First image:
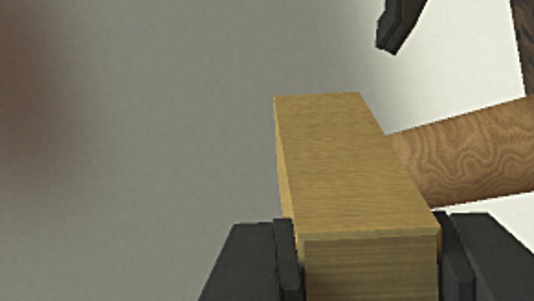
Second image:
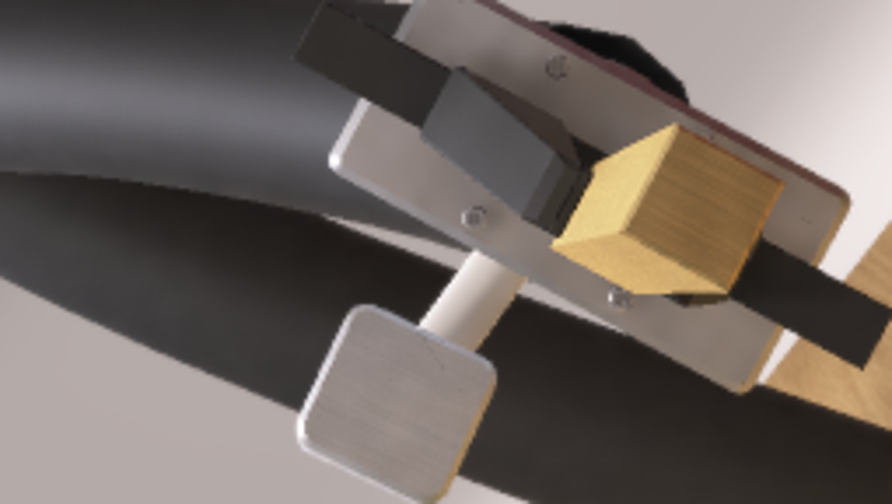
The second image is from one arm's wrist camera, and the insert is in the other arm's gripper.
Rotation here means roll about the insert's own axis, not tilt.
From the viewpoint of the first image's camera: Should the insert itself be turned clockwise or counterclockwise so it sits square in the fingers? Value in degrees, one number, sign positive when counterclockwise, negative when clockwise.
0
